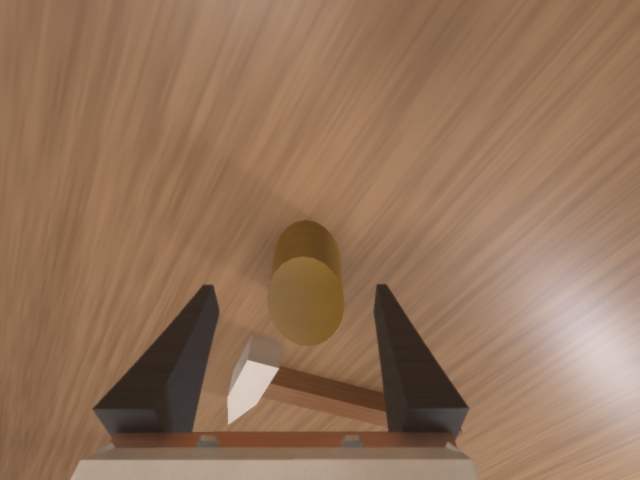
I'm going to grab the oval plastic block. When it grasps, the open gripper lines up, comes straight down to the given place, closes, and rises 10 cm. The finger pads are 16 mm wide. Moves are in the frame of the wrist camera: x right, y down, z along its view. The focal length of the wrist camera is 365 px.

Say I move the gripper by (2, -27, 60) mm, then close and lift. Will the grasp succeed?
No.

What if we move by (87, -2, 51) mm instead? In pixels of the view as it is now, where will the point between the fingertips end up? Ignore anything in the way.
(467, 278)

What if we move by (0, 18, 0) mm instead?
(295, 345)

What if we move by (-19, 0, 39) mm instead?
(261, 285)

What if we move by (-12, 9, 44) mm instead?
(277, 302)

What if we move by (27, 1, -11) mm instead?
(370, 304)

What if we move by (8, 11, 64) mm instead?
(318, 299)

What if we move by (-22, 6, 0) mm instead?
(237, 312)

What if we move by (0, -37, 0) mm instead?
(295, 201)
